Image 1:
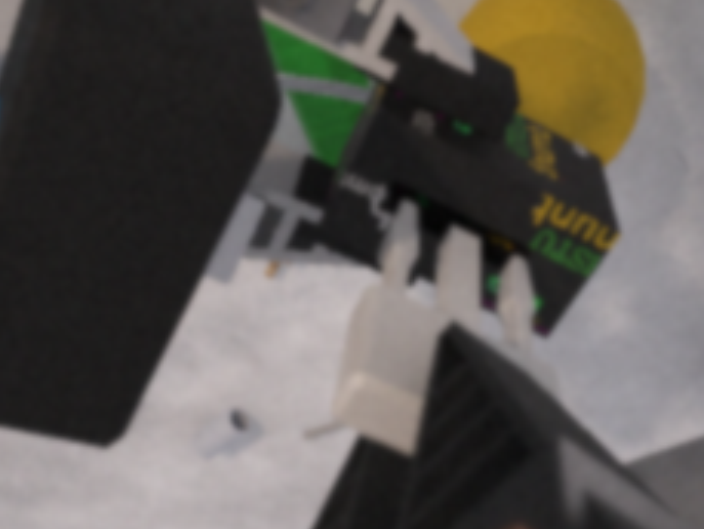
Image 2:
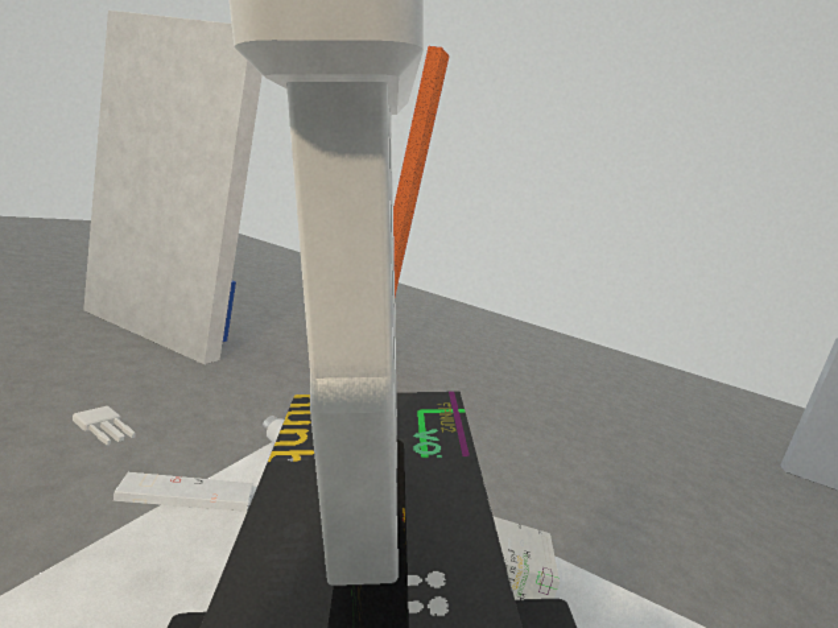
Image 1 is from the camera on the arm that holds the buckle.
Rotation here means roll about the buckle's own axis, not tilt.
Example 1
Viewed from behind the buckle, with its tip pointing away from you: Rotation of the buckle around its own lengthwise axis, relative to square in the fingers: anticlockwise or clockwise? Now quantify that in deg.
11° anticlockwise
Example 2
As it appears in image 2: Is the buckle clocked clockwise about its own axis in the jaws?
no
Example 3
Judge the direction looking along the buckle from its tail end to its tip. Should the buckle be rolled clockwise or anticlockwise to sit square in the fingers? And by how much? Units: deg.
11° clockwise
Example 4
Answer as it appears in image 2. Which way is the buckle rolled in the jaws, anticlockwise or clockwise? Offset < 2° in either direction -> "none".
anticlockwise
